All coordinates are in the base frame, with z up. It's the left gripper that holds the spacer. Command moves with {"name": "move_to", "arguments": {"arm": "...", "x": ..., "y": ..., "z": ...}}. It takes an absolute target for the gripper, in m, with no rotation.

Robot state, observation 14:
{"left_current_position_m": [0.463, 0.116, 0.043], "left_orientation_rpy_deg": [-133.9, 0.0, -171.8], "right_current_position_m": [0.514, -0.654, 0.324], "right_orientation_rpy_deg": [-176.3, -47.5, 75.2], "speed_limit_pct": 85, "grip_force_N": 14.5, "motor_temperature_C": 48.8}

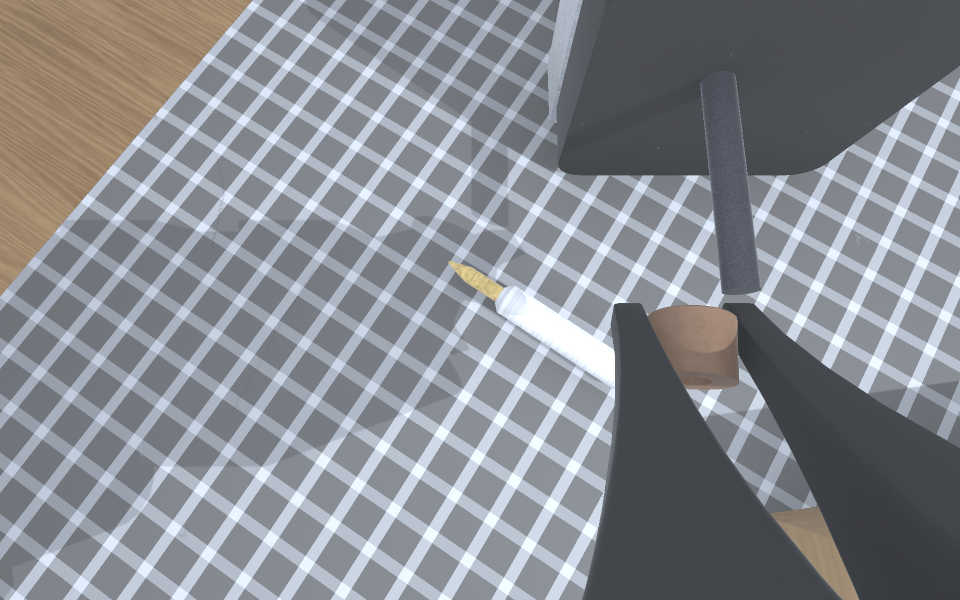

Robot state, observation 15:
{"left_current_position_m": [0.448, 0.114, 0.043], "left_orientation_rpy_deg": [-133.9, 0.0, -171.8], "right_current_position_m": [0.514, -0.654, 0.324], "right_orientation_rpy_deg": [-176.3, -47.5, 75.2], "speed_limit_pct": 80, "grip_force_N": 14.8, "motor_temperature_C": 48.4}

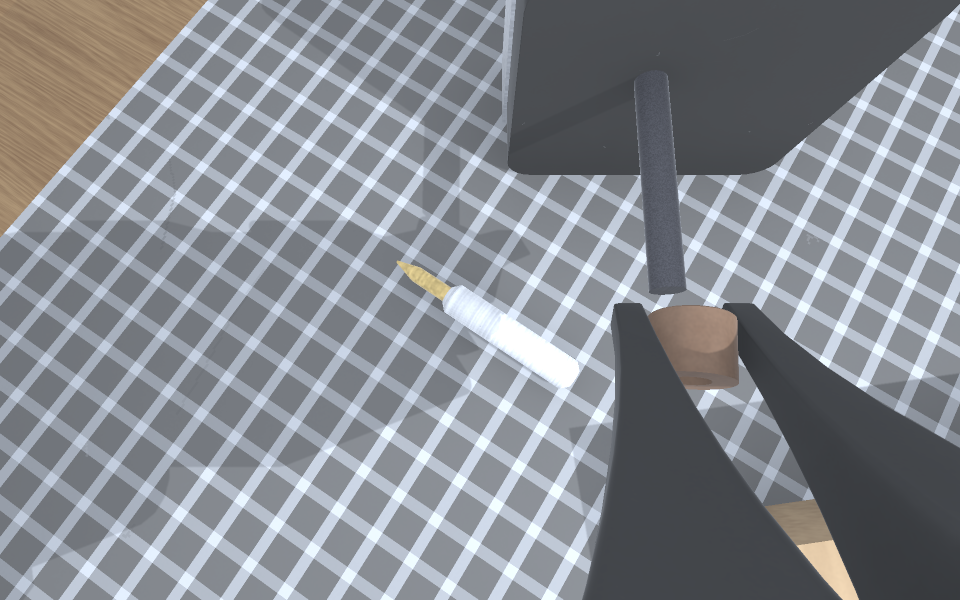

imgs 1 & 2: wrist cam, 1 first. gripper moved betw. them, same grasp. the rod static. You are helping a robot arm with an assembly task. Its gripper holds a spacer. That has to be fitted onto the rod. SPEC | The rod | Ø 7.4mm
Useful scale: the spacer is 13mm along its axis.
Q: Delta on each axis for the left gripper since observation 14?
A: [-0.015, -0.002, 0.000]
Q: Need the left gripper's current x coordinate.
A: 0.448 m
